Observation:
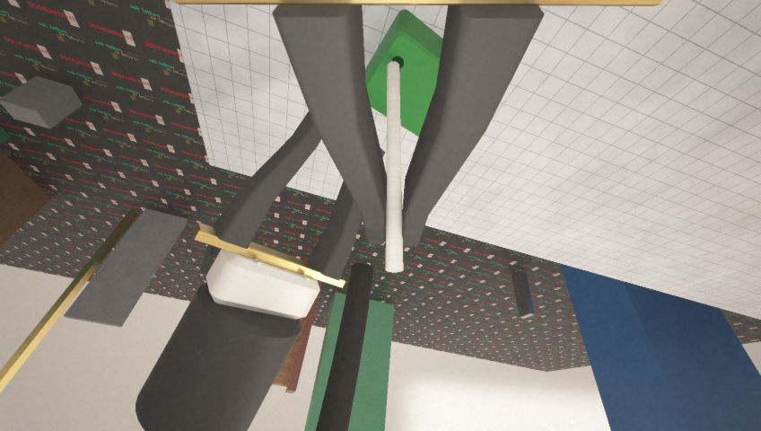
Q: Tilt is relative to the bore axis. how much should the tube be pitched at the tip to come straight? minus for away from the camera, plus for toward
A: -12°
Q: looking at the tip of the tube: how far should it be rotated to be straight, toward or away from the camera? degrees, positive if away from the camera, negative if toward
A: +12°
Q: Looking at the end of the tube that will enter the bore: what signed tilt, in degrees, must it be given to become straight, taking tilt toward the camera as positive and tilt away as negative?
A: -12°
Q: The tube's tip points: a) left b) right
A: a
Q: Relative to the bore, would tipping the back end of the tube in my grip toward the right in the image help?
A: No
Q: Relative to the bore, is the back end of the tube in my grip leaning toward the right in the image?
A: Yes
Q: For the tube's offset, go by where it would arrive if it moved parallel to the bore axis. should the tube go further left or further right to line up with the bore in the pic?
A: further right
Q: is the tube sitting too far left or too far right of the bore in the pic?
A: too far left
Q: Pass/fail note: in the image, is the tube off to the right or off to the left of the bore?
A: Off to the left
